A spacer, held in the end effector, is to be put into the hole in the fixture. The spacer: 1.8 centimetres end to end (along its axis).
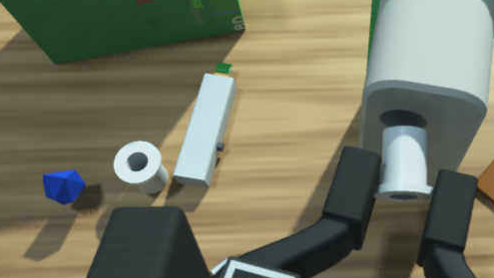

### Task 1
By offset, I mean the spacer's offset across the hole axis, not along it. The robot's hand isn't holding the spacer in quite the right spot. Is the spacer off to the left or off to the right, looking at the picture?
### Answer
It's off to the right.
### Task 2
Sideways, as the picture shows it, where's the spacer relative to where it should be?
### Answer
Too far right
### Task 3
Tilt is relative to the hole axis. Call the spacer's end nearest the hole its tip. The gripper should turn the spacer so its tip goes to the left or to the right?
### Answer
So the tip goes to the right.
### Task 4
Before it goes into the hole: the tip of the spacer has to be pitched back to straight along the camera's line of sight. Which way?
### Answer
Away from the lens
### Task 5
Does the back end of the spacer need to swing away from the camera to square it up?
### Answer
No
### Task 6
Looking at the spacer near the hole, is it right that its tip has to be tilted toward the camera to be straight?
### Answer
No
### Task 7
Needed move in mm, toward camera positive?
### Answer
-5.2 mm
